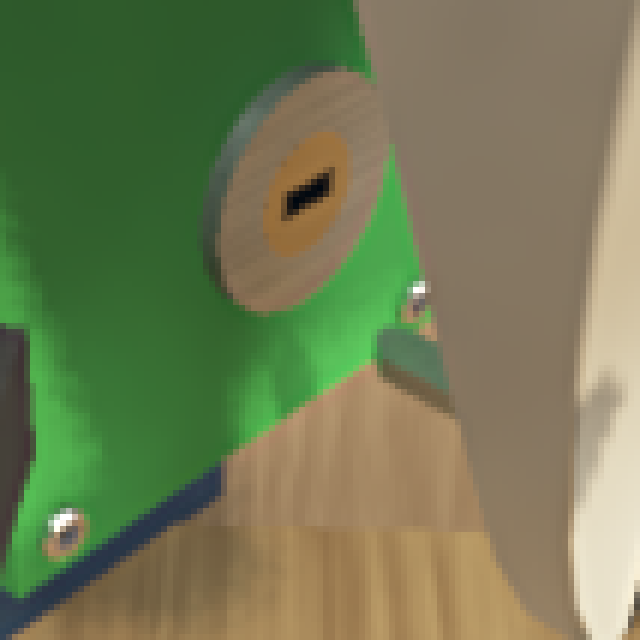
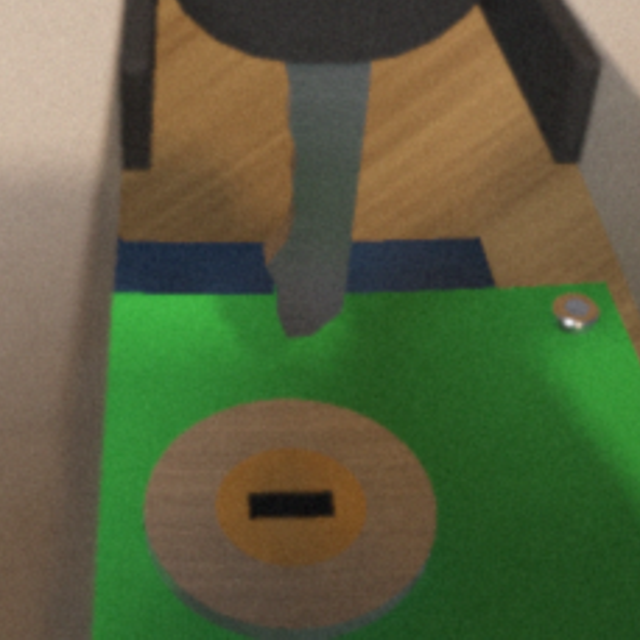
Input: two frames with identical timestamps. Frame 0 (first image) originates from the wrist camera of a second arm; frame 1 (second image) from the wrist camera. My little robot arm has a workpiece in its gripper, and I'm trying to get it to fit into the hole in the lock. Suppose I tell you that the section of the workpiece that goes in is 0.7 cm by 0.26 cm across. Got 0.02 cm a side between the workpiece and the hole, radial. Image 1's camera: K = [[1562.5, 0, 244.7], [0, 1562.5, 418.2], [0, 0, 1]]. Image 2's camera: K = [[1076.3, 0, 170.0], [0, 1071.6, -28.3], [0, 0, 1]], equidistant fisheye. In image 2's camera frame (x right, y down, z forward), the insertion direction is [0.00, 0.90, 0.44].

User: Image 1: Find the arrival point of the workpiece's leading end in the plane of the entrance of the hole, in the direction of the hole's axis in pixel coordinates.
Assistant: [300, 297]

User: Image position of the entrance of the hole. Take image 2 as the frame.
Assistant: [291, 505]

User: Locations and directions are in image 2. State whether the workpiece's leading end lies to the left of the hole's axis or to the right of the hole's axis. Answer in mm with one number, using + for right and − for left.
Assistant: -1.3

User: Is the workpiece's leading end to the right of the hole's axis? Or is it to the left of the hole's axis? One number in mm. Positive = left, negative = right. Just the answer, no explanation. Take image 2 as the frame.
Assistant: 1.3

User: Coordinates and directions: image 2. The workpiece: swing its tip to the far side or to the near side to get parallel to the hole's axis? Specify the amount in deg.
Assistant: 0°

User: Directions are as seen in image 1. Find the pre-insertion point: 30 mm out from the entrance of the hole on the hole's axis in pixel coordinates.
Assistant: [564, 317]

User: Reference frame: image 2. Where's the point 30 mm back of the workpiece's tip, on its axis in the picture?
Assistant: [324, 29]

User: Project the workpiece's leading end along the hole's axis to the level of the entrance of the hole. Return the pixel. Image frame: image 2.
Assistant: [289, 404]

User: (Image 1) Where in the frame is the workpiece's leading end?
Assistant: [379, 339]

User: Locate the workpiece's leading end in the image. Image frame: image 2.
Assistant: [297, 327]

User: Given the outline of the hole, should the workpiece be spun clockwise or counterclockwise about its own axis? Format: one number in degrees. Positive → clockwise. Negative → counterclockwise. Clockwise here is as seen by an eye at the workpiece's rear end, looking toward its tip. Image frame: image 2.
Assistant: 0

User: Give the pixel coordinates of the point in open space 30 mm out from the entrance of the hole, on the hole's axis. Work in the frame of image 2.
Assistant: [322, 249]

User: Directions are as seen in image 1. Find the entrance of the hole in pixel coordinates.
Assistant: [307, 194]

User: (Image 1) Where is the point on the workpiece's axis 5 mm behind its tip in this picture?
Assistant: [419, 360]

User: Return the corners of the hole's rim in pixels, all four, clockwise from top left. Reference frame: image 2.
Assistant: [247, 492], [332, 490], [336, 517], [248, 520]

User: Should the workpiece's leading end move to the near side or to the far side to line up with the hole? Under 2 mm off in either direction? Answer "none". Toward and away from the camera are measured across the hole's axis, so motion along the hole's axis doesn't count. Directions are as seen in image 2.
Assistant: near side

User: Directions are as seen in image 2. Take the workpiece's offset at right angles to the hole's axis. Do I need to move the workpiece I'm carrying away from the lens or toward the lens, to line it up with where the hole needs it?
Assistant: I need to move it toward the lens.

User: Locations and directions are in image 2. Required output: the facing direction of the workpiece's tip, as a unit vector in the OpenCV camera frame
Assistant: [0.00, 0.90, 0.44]

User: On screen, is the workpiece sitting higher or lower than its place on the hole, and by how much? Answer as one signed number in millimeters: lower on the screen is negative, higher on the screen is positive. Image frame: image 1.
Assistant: -9.5 mm

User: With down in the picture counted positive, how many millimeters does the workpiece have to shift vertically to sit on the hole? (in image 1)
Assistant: -9.5 mm
